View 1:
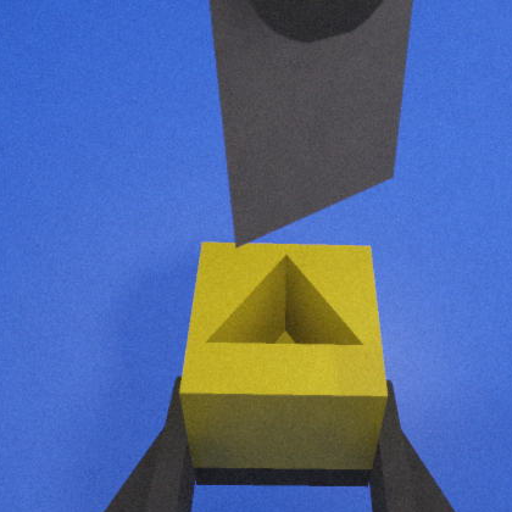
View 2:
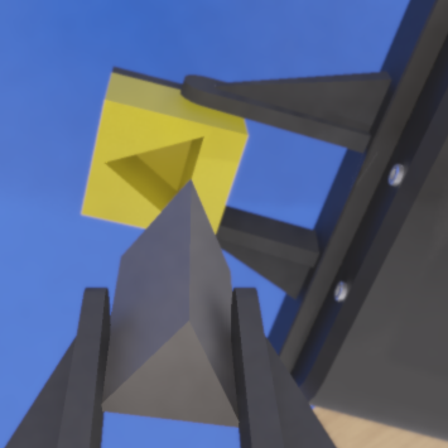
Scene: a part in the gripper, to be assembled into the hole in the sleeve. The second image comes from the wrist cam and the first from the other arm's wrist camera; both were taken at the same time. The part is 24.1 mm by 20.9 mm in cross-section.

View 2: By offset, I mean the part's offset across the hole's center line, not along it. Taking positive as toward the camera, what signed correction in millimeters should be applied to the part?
+1.3 mm
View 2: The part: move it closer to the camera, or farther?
Closer
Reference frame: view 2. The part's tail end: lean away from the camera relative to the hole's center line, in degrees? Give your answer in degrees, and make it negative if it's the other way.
2
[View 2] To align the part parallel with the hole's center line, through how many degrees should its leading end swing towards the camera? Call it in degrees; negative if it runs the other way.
-2
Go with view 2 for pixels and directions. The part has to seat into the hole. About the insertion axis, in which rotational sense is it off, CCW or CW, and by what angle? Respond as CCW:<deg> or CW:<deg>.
CCW:36
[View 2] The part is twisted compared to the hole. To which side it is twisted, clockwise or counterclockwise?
Counterclockwise
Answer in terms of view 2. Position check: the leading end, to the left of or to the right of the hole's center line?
Right
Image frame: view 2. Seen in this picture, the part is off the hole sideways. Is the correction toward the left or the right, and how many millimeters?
Toward the left, 4.3 mm
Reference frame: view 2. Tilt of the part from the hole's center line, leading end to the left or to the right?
Right
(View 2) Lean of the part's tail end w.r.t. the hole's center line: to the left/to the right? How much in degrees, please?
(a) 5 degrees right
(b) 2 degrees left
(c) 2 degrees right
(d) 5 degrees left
b
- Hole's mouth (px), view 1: (285, 311)
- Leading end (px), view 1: (286, 185)
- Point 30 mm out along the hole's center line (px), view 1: (288, 145)
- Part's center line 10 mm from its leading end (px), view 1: (283, 109)
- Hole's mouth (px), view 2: (161, 176)
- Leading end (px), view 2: (180, 237)
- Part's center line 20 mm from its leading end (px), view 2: (178, 294)
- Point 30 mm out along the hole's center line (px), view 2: (160, 238)
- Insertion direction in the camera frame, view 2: [-0.01, -0.54, 0.84]
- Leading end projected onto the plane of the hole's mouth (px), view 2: (179, 181)
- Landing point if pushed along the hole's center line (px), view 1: (284, 331)
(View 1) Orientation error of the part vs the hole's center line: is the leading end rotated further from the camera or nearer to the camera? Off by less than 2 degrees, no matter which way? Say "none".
none
